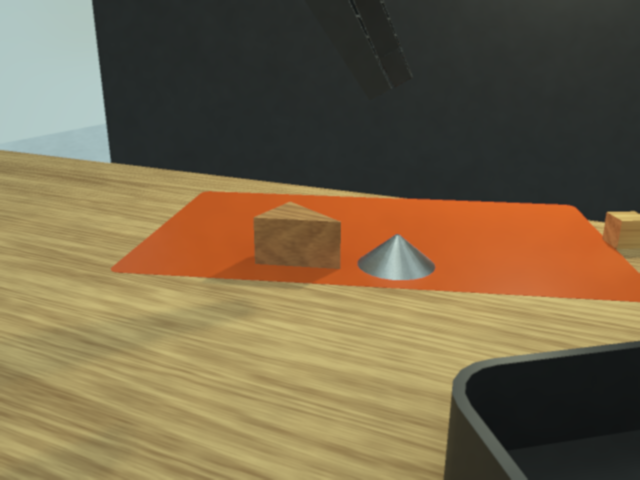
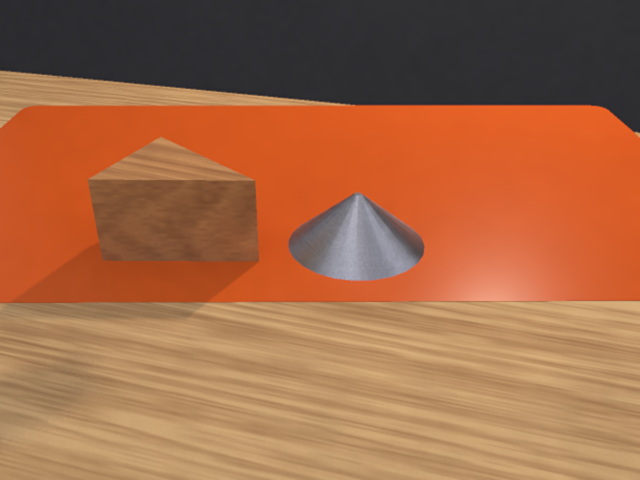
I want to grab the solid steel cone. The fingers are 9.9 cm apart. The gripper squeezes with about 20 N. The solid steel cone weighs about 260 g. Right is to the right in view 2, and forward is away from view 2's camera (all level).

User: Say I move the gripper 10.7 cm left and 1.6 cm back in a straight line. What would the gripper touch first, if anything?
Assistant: Nothing
